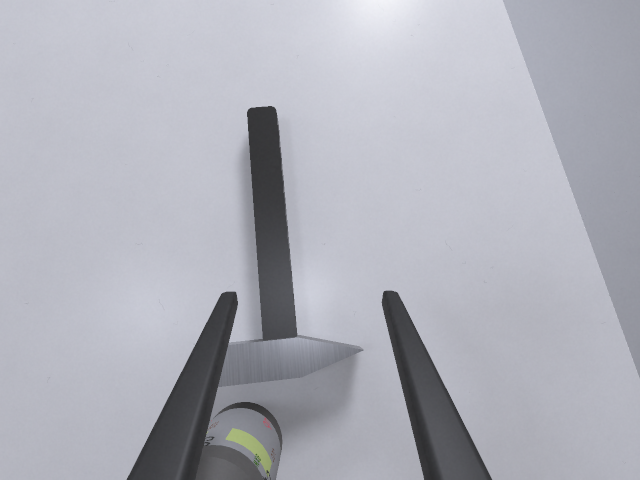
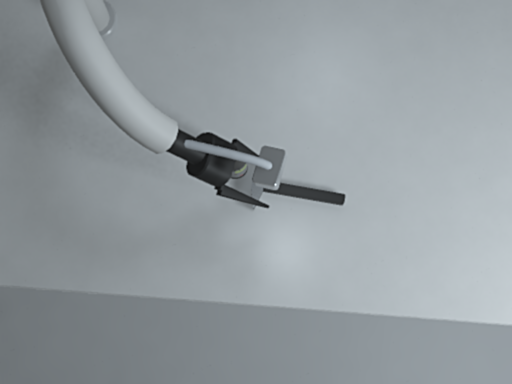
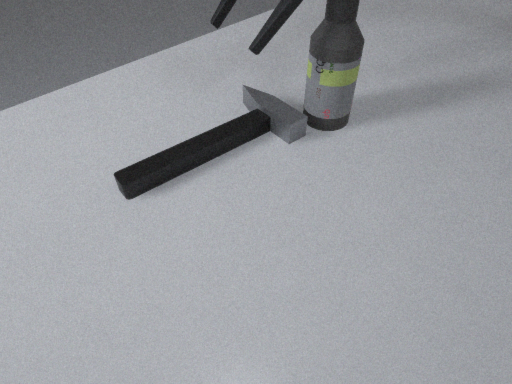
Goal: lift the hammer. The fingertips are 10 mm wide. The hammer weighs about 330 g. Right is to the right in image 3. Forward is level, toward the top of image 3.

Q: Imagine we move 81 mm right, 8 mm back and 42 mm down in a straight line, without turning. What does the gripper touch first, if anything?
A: The bottle
